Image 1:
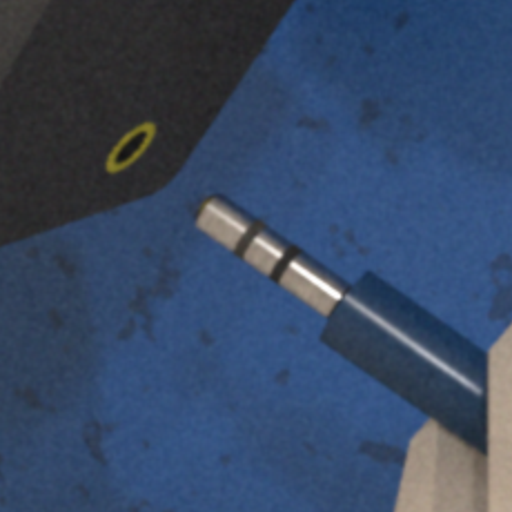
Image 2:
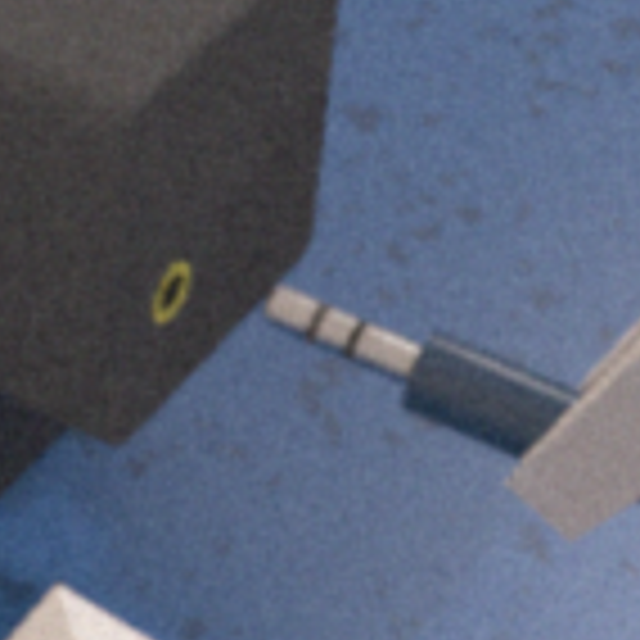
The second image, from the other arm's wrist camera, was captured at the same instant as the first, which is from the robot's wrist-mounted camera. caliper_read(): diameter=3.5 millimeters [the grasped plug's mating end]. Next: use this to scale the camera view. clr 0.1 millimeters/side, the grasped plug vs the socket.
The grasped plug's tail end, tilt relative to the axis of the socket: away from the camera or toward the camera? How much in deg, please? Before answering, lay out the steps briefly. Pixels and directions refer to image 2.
Tip at [269, 302]
20 mm back along its center line: [487, 398]
If it were straight, that would be at [479, 400]
The difference has a component of 7.2 px away from the camera
At about 3.13 px/mm, that's 7.2 / 3.13 = 2.3 mm
Its tail end leans asin(2.3 / 20) = 7° that way, so its tip points toward the camera
Answer: Away, 7°

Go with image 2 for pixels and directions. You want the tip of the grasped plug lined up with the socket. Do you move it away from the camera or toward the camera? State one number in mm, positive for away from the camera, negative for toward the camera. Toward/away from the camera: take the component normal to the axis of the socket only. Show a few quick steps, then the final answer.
Image 2: tip at [269, 302], socket at [171, 292]
Image 1: tip at [204, 207], socket at [130, 147]
Let g be the gap along the axis, d the offset away from image 2's camera, and s the offset downward in image 2
s ≈ -2.7 mm
In image 2 it looks 7.8 mm out along the axis: 0.92 g + 0.39 d = 7.8
In image 1 it looks -0.3 mm across the axis (down is positive): -0.96 d + 0.28 s = -0.3
Solving: g = 8.7 mm, d = -0.5 mm
Answer: +0.5

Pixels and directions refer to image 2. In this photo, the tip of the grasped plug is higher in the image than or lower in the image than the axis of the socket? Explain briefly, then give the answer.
Tip at [269, 302], socket at [171, 292]
Gap along the axis ≈ 8.6 mm
Pushed straight in, it lands at [182, 262]
Its miss has a component of 31.8 px up in the image
Scale that way ≈ 11.9 px/mm
Offset = 31.8 / 11.9 = 2.7 mm
Answer: Higher
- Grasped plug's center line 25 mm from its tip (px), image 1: [454, 382]
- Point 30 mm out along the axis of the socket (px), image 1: [397, 384]
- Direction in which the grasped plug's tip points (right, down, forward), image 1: [-0.82, -0.57, -0.03]
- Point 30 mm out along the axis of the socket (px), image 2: [481, 438]
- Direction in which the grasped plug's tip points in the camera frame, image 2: [-0.88, -0.42, 0.23]
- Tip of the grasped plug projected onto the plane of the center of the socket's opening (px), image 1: [125, 136]

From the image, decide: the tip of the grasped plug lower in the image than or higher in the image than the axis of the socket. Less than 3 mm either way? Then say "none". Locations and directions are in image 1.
none
